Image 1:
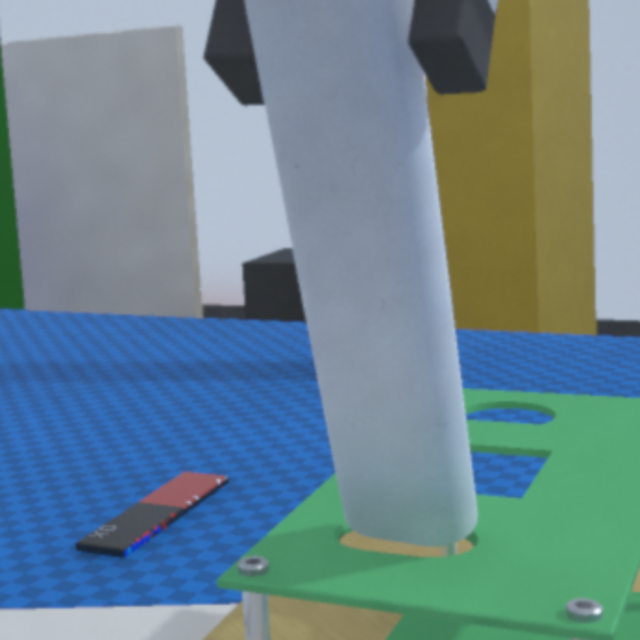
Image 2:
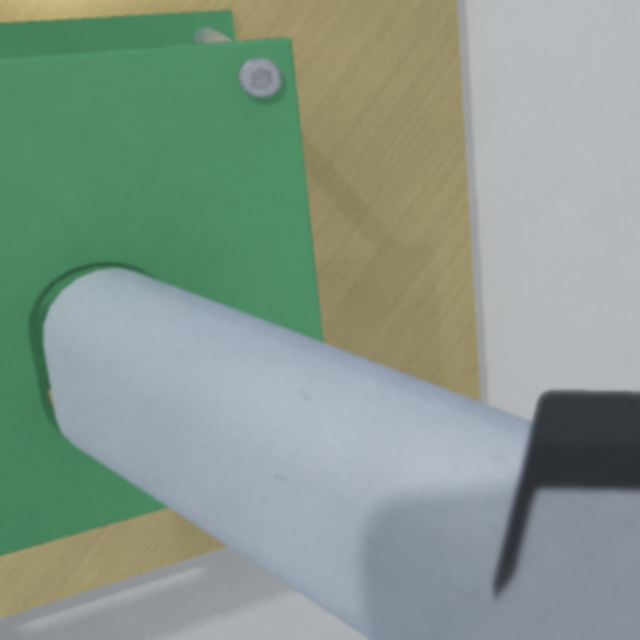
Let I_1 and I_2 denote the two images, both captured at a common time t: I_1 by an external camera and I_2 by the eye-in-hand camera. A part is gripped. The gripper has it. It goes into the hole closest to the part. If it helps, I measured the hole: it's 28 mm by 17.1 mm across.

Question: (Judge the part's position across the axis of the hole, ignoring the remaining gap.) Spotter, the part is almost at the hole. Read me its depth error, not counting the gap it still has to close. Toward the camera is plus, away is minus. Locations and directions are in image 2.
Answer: +1.3 mm
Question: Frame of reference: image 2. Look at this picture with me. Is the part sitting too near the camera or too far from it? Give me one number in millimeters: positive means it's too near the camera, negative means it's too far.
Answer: +1.3 mm
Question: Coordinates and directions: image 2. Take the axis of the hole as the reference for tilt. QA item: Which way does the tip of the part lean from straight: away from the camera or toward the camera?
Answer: The tip leans 3° away from the camera.
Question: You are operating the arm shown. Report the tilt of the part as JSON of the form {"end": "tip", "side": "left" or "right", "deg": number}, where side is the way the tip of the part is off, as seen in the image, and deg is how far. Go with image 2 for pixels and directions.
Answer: {"end": "tip", "side": "left", "deg": 22}
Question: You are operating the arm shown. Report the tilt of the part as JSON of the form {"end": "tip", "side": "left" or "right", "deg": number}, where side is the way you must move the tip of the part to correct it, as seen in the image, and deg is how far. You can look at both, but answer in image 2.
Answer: {"end": "tip", "side": "right", "deg": 22}
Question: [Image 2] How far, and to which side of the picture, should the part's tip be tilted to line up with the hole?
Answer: 22° to the right
